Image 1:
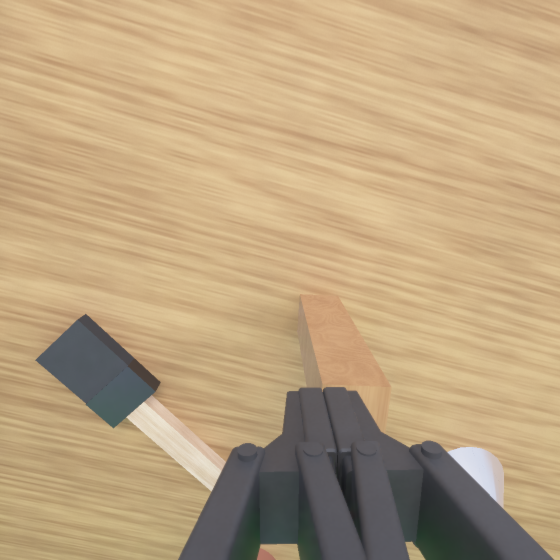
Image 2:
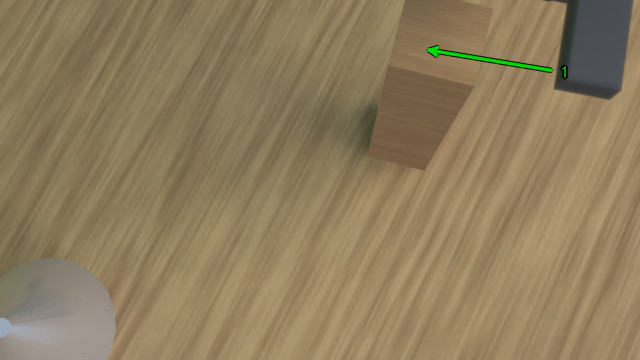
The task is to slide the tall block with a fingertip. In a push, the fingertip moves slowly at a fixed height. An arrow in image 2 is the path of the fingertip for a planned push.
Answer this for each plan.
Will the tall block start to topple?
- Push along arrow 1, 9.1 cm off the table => Yes.
